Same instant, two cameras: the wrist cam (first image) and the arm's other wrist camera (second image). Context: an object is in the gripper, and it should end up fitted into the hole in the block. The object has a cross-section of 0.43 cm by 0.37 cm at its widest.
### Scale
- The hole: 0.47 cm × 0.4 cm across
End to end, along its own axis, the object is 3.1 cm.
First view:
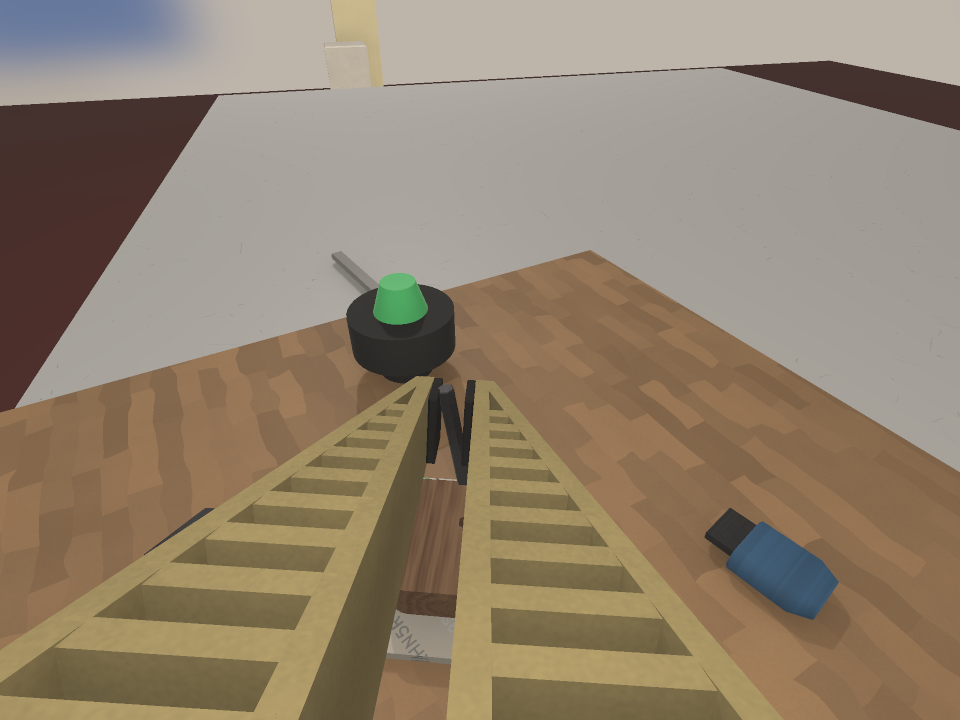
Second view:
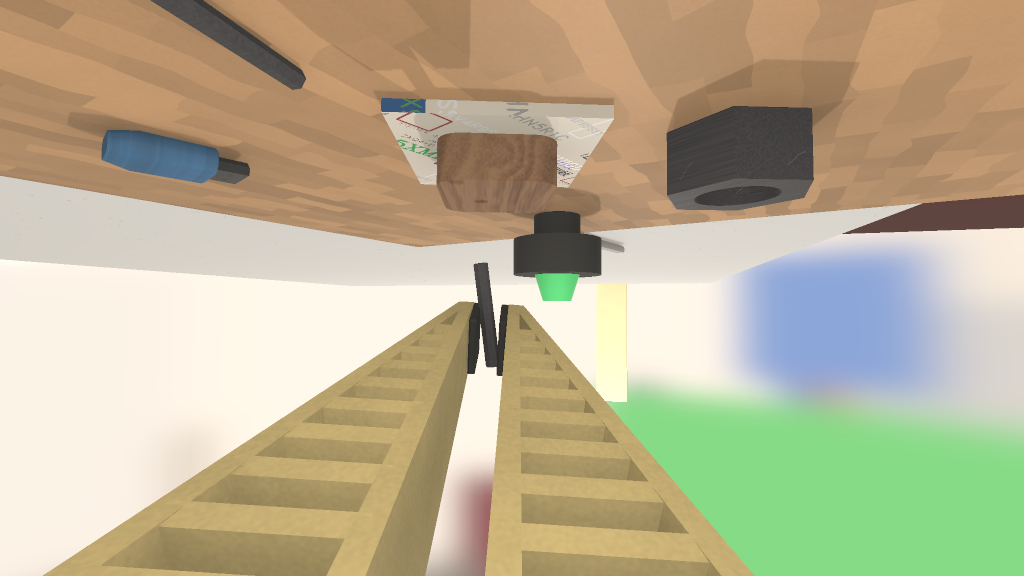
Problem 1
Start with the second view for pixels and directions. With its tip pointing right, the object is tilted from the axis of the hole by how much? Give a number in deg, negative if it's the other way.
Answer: -8
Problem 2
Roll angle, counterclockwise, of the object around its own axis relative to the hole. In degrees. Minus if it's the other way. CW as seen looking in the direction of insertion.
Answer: 23
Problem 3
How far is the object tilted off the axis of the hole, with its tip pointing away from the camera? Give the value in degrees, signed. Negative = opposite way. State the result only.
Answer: -3
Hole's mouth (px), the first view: (466, 522)
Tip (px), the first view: (464, 480)
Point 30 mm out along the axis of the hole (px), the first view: (463, 450)
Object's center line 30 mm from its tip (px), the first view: (446, 391)
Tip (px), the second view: (480, 263)
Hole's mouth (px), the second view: (481, 201)
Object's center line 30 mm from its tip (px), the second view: (492, 362)
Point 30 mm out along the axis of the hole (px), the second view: (480, 301)
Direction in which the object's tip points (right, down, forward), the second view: [-0.12, -0.99, -0.02]
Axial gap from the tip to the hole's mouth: 18.5 mm
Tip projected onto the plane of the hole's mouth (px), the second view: (481, 201)
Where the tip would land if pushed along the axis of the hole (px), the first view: (466, 522)
